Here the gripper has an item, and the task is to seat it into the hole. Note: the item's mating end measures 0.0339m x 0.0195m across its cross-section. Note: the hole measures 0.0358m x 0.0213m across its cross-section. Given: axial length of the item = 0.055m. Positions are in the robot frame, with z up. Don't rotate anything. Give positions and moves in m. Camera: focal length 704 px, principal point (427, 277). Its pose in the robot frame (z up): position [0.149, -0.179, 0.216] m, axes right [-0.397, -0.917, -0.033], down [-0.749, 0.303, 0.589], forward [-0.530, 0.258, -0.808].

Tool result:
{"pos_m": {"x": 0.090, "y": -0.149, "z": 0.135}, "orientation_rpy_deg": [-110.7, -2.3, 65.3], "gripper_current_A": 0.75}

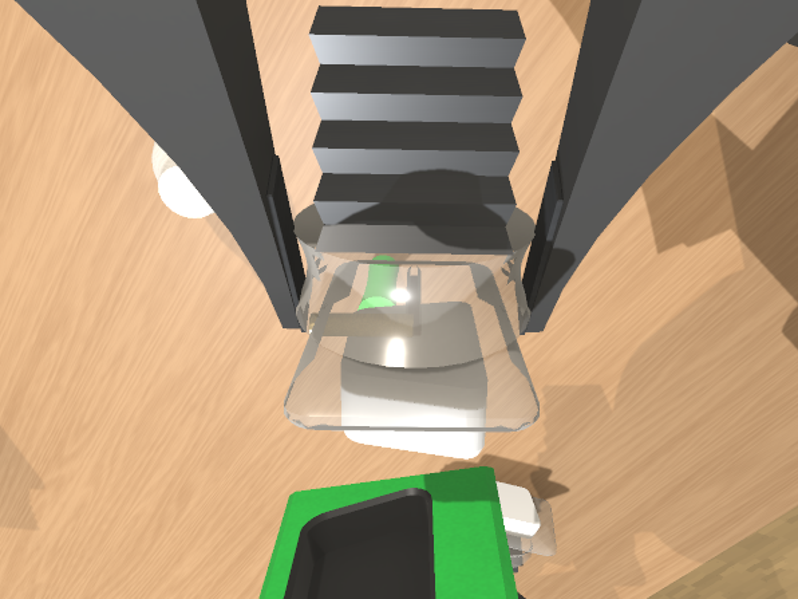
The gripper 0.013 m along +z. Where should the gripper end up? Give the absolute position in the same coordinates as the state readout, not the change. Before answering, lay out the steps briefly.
Now at {"x": 0.090, "y": -0.149, "z": 0.135}
Move by {"x": 0.000, "y": 0.000, "z": 0.013}
x: 0.090 + 0.000 = 0.090
y: -0.149 + 0.000 = -0.149
z: 0.135 + 0.013 = 0.148
Answer: {"x": 0.090, "y": -0.149, "z": 0.148}
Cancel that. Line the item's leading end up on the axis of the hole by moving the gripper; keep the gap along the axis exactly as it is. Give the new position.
{"x": 0.094, "y": -0.138, "z": 0.140}
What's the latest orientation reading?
[-110.7, -2.3, 65.3]
